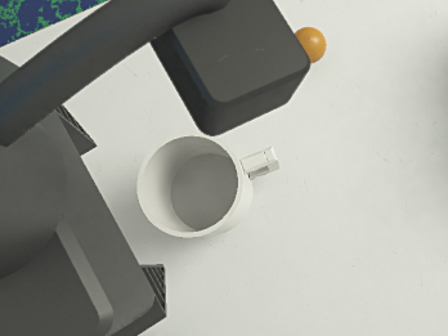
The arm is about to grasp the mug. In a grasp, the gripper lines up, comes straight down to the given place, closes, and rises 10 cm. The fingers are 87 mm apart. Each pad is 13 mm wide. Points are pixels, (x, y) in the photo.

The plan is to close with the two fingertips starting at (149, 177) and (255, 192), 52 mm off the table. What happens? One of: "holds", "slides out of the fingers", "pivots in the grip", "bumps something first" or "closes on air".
holds
